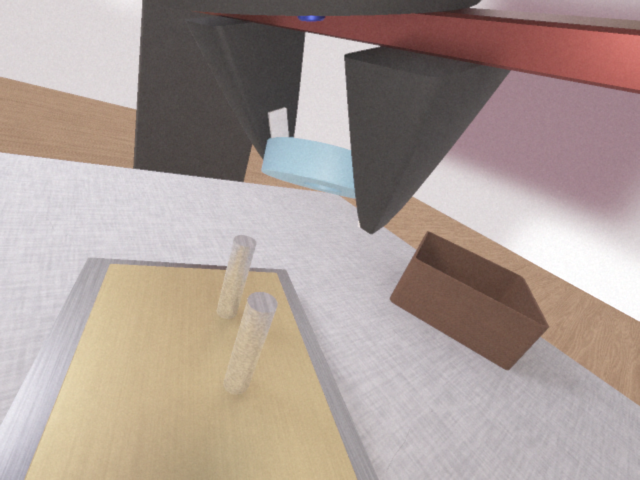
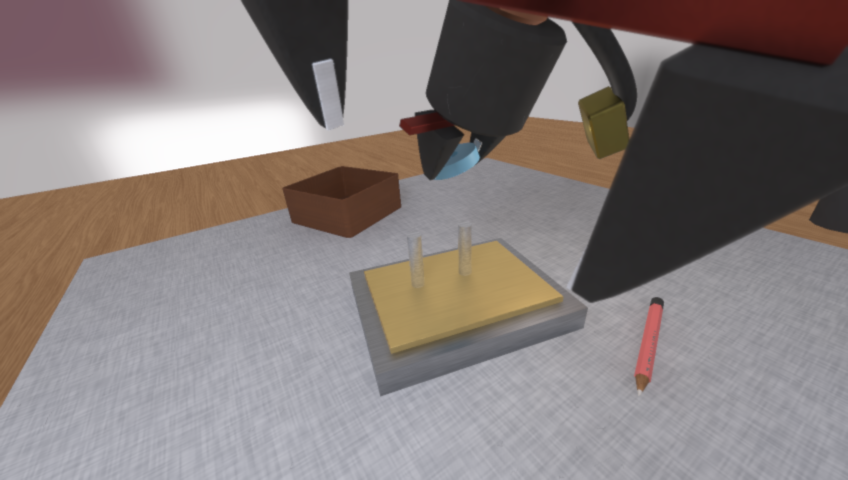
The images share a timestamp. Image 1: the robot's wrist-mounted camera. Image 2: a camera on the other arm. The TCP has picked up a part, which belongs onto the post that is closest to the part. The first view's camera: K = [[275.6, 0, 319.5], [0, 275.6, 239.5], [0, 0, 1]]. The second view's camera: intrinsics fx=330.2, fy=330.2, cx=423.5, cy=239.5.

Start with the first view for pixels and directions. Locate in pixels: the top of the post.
(262, 301)
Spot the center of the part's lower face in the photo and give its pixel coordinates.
(322, 187)
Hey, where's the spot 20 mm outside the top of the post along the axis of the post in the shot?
(275, 262)
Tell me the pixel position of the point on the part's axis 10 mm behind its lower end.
(329, 160)
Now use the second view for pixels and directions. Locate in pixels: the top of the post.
(464, 224)
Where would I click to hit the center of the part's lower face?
(453, 166)
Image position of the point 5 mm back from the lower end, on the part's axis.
(451, 161)
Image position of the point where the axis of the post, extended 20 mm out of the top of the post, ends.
(464, 203)
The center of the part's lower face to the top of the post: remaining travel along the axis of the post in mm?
51.0 mm
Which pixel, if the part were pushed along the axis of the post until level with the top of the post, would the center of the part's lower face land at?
(454, 220)
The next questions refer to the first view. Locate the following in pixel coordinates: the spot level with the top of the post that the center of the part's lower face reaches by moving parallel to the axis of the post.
(284, 293)
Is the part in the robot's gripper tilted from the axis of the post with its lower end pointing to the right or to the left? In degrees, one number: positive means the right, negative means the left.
6
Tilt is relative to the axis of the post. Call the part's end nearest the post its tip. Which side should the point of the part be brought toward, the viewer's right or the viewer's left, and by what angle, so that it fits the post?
The viewer's left, 6°
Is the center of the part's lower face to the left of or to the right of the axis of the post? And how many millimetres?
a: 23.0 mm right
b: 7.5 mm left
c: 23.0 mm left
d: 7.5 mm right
d
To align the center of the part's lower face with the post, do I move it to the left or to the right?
left
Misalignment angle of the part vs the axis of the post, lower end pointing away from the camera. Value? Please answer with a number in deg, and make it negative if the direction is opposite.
-19
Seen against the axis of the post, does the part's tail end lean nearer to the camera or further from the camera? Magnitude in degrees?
further, 19 deg
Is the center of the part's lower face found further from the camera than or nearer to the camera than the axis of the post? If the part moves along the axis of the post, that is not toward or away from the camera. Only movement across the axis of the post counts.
further
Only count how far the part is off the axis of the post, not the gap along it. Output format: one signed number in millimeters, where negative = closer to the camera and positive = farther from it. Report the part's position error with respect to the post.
9.3
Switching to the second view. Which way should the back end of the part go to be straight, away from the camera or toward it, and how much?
Away from the camera, 5 degrees.
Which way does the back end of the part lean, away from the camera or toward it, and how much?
Toward the camera, 5 degrees.
